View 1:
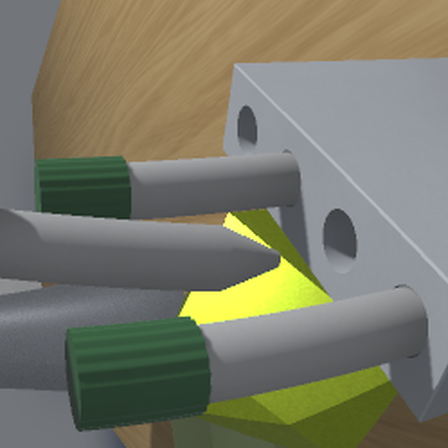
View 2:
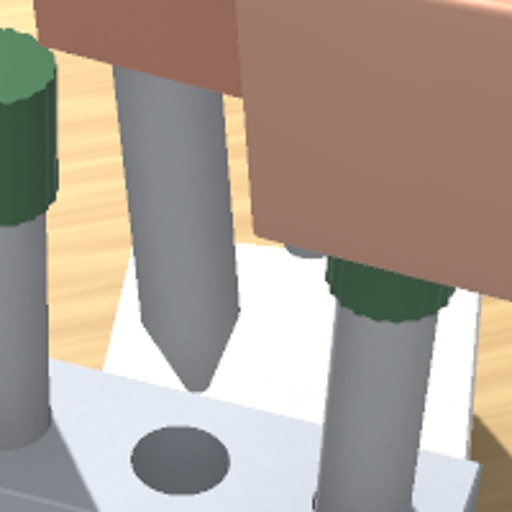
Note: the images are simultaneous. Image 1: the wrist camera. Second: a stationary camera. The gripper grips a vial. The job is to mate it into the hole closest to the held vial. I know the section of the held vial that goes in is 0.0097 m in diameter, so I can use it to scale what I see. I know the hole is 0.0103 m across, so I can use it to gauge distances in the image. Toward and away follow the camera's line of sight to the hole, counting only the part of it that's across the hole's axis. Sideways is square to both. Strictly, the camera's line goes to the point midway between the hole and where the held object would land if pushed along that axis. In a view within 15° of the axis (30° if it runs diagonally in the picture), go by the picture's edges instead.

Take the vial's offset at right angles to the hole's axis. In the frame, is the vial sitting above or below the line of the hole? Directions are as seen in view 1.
Below
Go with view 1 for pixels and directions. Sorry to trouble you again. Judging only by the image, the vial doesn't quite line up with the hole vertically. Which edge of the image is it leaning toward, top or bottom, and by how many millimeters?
Bottom, 1.4 mm
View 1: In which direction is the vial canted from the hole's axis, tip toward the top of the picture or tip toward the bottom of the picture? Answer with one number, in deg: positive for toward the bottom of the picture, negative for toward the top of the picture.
+8.4
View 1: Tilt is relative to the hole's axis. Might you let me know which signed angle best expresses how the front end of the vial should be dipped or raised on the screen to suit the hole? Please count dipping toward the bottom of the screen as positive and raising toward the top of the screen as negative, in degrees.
-8.4°
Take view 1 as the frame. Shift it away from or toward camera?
Away
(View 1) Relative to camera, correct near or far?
Far
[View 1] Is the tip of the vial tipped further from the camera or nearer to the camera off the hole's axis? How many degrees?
3.5 deg nearer
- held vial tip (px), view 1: (277, 259)
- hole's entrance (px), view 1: (339, 241)
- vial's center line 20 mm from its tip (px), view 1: (143, 255)
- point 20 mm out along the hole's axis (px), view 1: (219, 258)
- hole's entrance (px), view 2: (180, 460)
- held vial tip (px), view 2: (197, 385)
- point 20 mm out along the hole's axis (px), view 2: (186, 313)
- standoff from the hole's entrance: 11.4 mm
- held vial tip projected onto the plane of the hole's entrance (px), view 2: (193, 466)
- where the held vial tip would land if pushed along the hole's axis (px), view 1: (343, 249)
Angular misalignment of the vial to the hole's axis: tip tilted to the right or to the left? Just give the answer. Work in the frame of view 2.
right
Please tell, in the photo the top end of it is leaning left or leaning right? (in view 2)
left
